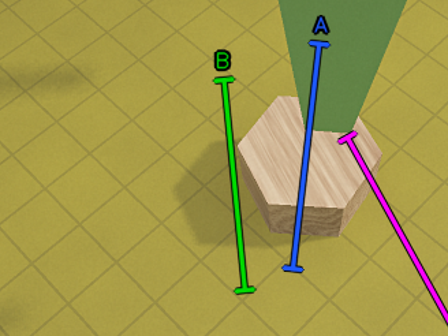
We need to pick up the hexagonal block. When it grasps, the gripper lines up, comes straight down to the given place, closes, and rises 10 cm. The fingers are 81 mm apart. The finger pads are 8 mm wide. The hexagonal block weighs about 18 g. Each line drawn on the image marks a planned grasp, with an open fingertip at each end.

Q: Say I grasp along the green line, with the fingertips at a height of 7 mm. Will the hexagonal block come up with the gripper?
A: No
